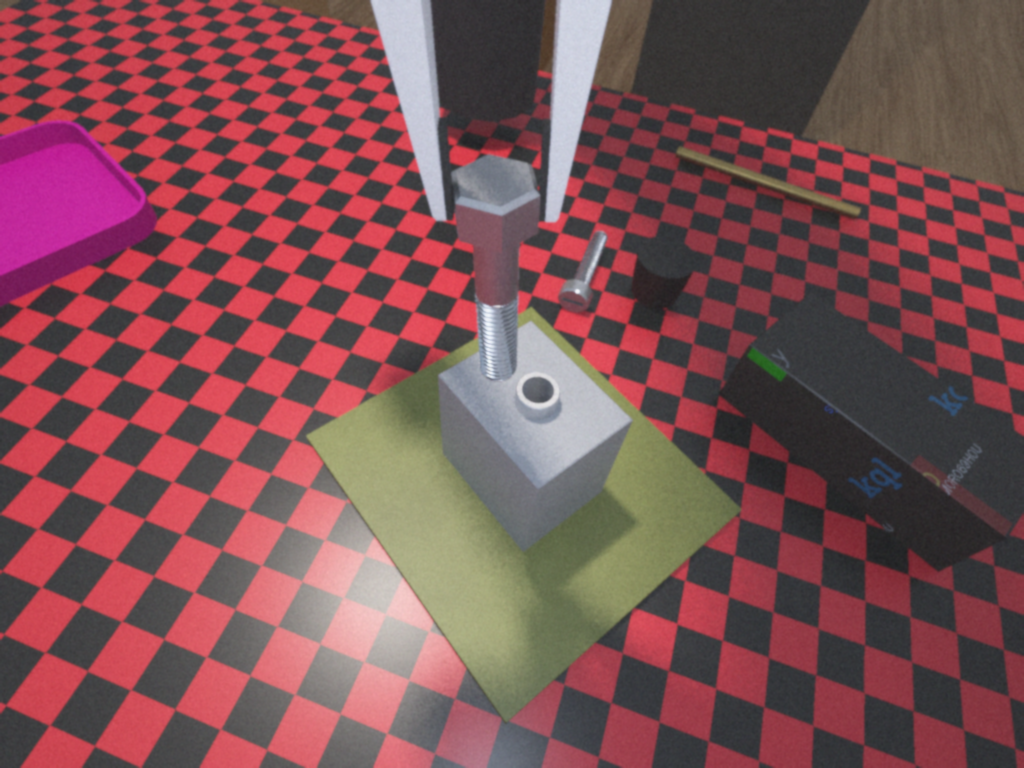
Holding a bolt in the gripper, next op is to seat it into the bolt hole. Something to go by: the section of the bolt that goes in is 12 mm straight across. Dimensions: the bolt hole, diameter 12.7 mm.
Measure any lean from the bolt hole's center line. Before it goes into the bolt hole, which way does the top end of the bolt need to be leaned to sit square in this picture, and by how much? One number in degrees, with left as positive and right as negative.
-3°
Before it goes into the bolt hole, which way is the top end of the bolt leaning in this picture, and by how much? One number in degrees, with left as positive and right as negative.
3°
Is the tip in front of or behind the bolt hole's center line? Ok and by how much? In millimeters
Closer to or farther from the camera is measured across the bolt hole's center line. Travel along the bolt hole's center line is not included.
In front, 18.7 mm
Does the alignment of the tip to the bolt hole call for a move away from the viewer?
Yes
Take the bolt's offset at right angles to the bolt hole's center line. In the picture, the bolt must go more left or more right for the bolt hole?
More right
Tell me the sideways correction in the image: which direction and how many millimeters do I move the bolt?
Right, 14.7 mm
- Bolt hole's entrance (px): (538, 389)
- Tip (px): (498, 367)
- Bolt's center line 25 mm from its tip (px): (497, 315)
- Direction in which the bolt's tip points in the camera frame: [-0.01, 0.57, 0.82]
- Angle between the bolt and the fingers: 1°
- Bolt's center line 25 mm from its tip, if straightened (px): (502, 315)
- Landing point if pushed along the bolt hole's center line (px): (493, 426)
